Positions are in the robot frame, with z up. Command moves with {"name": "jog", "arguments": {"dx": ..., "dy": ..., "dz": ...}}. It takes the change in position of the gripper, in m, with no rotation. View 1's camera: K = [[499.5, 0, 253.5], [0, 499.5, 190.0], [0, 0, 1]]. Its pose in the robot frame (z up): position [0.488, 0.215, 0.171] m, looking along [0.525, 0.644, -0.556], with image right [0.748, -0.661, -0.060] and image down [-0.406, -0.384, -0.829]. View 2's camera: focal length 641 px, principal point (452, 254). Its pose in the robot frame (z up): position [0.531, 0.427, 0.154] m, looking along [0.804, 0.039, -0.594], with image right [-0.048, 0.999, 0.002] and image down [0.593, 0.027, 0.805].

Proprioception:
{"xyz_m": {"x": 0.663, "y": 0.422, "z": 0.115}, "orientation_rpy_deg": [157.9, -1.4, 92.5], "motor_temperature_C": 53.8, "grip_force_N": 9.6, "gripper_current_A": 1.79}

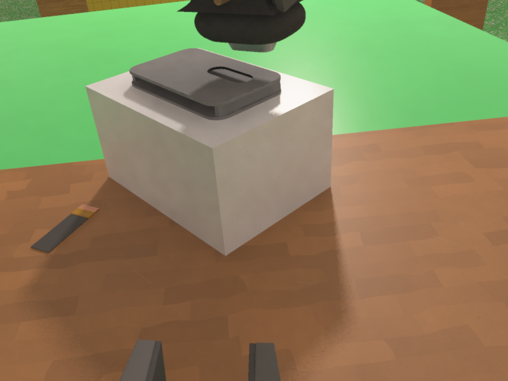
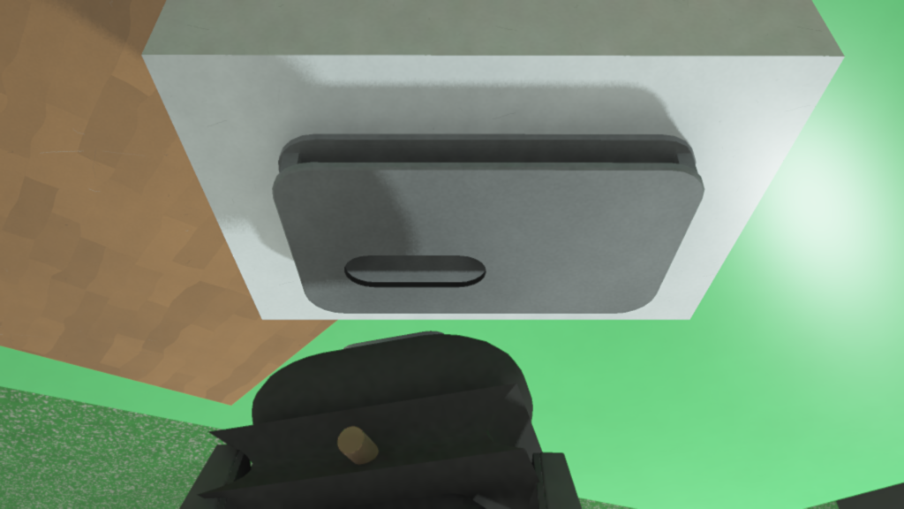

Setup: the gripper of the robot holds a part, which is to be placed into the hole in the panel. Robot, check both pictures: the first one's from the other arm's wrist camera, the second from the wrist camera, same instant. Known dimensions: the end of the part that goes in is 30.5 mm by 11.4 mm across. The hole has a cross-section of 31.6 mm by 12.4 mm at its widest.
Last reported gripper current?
1.79 A
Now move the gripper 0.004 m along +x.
{"name": "jog", "arguments": {"dx": 0.004, "dy": 0.000, "dz": 0.000}}
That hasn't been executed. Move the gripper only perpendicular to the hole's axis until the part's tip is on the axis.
{"name": "jog", "arguments": {"dx": -0.014, "dy": 0.004, "dz": 0.000}}
